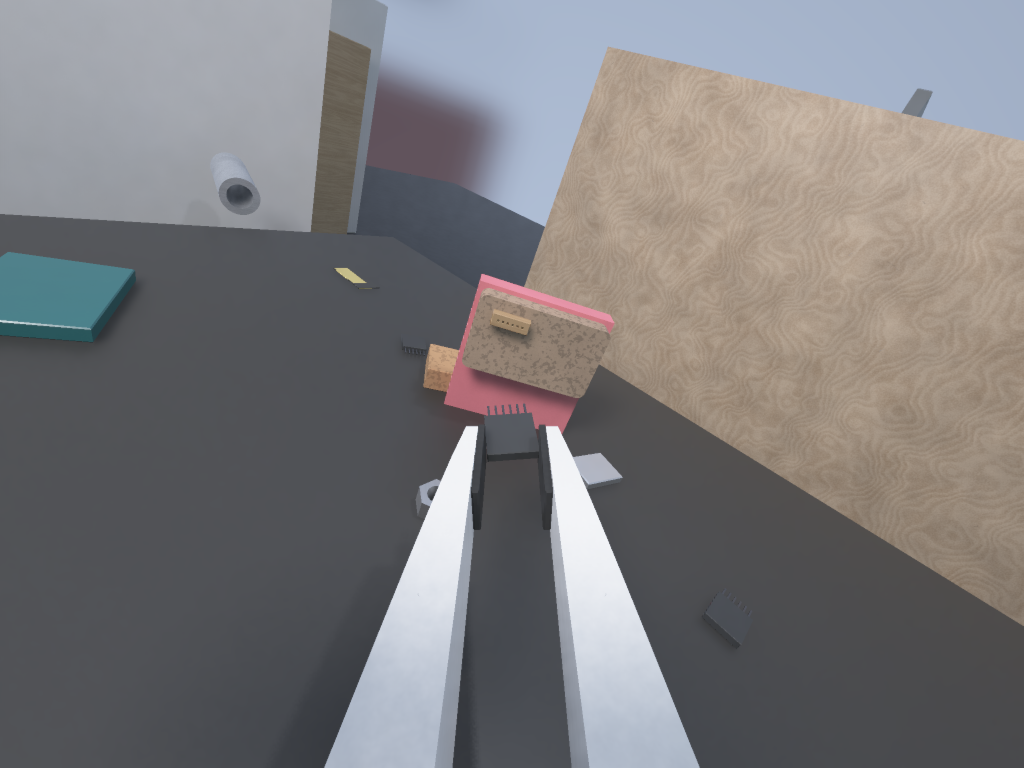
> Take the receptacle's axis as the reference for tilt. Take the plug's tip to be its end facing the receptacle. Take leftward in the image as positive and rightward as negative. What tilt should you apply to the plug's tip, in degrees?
-6.1°
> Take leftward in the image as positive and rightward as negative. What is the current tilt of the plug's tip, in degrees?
6.1°
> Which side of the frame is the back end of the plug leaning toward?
Right
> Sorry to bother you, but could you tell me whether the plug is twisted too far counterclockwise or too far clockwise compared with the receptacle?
Counterclockwise
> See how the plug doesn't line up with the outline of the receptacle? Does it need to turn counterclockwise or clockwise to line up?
clockwise
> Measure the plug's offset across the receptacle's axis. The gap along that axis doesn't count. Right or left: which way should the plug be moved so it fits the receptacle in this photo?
right
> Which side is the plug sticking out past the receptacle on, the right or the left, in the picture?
left
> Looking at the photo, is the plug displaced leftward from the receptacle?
Yes
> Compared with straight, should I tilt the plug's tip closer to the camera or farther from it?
Farther from the camera.
